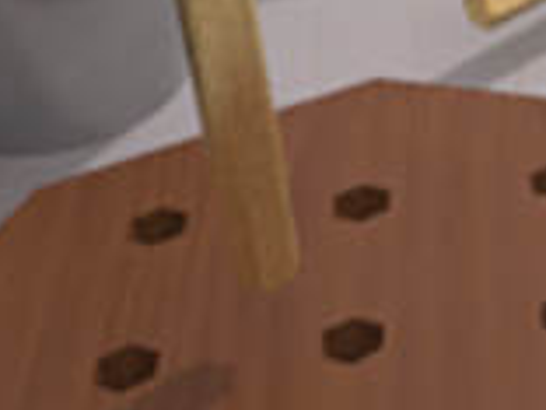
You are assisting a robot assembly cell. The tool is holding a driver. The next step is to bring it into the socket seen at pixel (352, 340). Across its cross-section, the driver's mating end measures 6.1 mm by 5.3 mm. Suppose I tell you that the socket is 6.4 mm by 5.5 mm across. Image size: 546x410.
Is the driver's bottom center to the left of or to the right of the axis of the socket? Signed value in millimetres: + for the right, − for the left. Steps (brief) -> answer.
Bottom at [267, 273], socket at [352, 340]
Gap along the axis ≈ 6.1 mm
Pushed straight in, it lands at [277, 328]
Its miss has a component of 70.9 px to the left
Scale that way ≈ 11.85 px/mm
Offset = 70.9 / 11.85 = 6.0 mm
Final answer: -6.0

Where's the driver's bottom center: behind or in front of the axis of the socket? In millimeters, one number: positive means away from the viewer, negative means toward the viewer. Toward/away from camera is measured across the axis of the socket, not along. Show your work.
Bottom at [267, 273], socket at [352, 340]
Gap along the axis ≈ 6.1 mm
Pushed straight in, it lands at [277, 328]
Its miss has a component of 28.9 px away from the viewer
Scale that way ≈ 7.41 px/mm
Offset = 28.9 / 7.41 = 3.9 mm
Final answer: 3.9

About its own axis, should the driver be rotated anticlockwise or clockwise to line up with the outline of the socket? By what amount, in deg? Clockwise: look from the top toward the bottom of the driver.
0 deg

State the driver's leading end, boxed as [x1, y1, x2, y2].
[234, 252, 299, 295]

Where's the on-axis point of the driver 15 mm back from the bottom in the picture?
[240, 129]

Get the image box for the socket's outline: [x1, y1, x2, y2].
[318, 317, 384, 364]

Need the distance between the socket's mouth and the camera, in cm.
16.2 cm

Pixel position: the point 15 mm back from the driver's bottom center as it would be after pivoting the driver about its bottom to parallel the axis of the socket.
[239, 129]
